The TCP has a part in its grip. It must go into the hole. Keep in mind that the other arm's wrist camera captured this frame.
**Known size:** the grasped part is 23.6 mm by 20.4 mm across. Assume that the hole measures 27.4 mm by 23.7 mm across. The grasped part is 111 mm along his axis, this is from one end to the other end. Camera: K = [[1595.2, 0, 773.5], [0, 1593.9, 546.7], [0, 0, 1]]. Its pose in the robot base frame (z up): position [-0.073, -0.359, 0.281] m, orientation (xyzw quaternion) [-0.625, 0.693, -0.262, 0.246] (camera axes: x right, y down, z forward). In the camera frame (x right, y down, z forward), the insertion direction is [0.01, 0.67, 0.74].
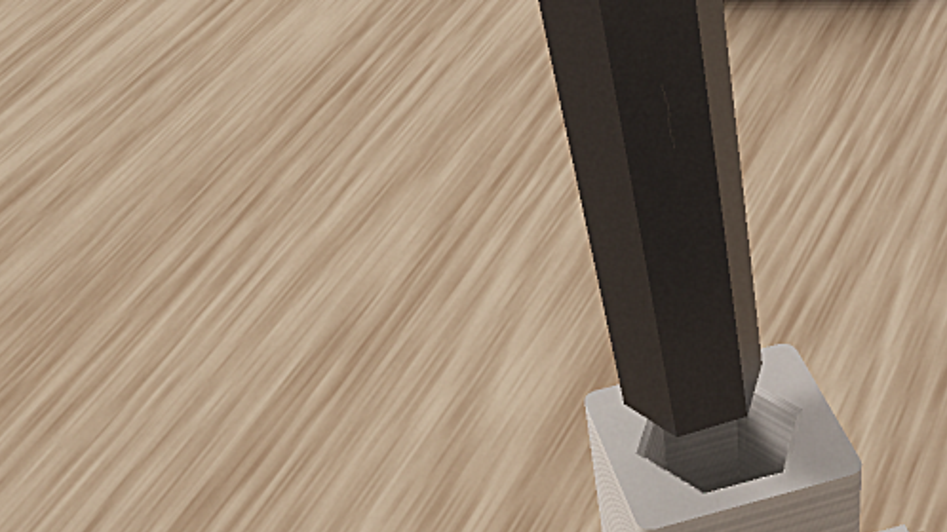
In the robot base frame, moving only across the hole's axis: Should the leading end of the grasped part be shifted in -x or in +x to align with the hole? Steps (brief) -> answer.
Move right ≈ 3.9 mm, along [-0.03, -1.00, 0.00]
Move away from the camera ≈ 1.0 mm, along [1.00, -0.03, 0.00]
x: 3.9 × -0.03 + 1.0 × 1.0 = 0.9 mm
=> +x
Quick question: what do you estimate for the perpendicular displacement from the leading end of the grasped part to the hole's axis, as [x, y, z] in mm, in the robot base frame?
[0.8, -4.0, 0.0]
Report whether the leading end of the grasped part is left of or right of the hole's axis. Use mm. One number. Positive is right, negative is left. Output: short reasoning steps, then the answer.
Lower end at [693, 383], hole at [720, 431]
Gap along the axis ≈ 11.9 mm
Pushed straight in, it lands at [697, 436]
Its miss has a component of 23.5 px left
Scale that way ≈ 5.96 px/mm
Offset = 23.5 / 5.96 = 3.9 mm
=> -3.9
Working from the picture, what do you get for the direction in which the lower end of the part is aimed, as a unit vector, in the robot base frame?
[0.07, -0.07, -1.00]
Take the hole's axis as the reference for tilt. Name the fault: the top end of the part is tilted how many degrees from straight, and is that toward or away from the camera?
4 degrees toward the camera
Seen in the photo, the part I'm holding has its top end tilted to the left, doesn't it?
Yes
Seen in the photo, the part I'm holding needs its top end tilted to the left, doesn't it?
No
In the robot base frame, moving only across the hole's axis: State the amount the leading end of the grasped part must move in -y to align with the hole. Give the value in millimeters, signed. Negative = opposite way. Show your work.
Move right ≈ 3.9 mm, along [-0.03, -1.00, 0.00]
Move away from the camera ≈ 1.0 mm, along [1.00, -0.03, 0.00]
y: 3.9 × -1.0 + 1.0 × -0.03 = -3.9 mm
=> 3.9
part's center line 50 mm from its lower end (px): [653, 131]
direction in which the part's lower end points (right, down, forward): [0.07, 0.61, 0.79]
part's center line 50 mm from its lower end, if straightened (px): [675, 115]
